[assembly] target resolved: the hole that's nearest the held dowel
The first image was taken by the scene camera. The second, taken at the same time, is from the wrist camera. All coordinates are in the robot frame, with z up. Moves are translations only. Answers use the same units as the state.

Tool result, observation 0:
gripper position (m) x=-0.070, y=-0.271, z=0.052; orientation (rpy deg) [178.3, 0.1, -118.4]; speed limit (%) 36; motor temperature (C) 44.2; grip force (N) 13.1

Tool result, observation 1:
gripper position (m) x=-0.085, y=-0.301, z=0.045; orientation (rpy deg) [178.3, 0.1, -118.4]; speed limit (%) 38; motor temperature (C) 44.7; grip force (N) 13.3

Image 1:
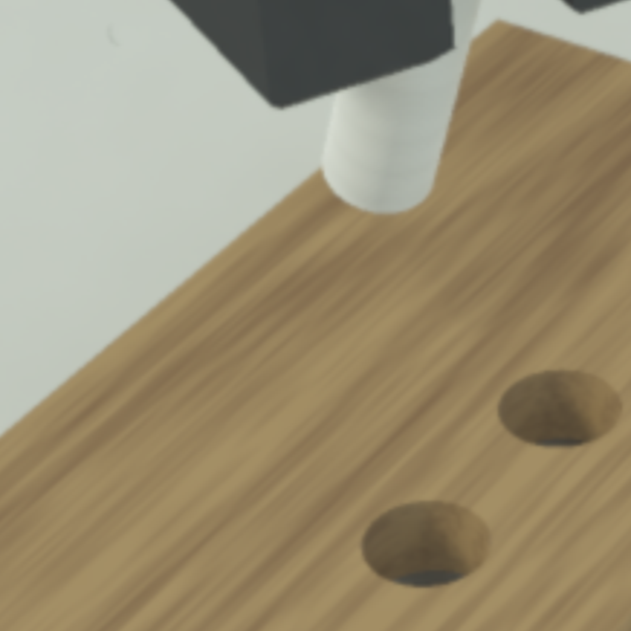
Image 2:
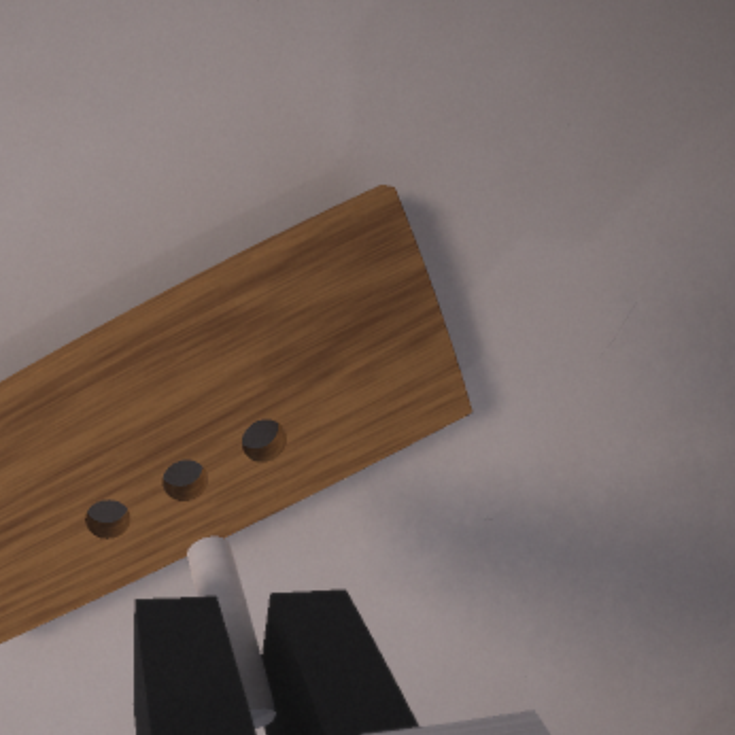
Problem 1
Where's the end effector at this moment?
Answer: x=-0.085, y=-0.301, z=0.045
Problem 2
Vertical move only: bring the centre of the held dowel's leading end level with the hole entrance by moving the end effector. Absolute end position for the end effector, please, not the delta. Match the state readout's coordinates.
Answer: x=-0.085, y=-0.301, z=0.014
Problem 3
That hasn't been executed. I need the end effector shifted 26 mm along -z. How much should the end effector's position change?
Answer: x=0.000, y=0.000, z=-0.026
